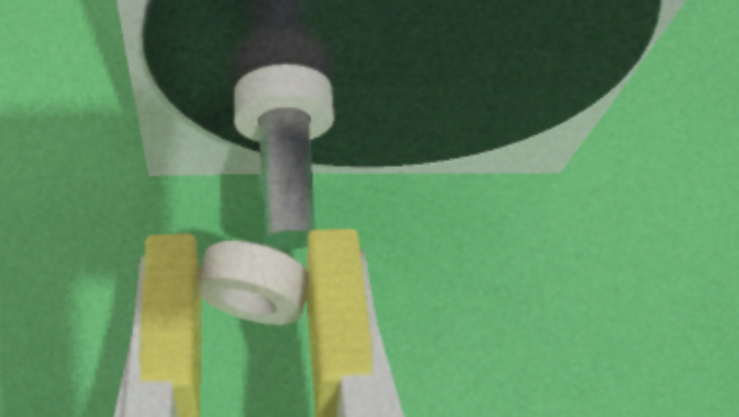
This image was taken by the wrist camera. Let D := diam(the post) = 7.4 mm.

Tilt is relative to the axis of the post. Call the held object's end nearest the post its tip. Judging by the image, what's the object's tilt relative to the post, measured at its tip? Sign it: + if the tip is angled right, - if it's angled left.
17°

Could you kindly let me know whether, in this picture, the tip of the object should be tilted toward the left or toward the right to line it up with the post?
The tip should be tilted toward the left.

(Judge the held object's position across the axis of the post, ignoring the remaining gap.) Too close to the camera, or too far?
Too close.

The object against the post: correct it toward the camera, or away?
away

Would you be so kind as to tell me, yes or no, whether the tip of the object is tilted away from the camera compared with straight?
Yes

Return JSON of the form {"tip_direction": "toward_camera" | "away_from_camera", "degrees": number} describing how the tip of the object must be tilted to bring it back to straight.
{"tip_direction": "toward_camera", "degrees": 3}

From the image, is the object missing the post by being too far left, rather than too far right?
Yes

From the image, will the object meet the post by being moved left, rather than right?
No
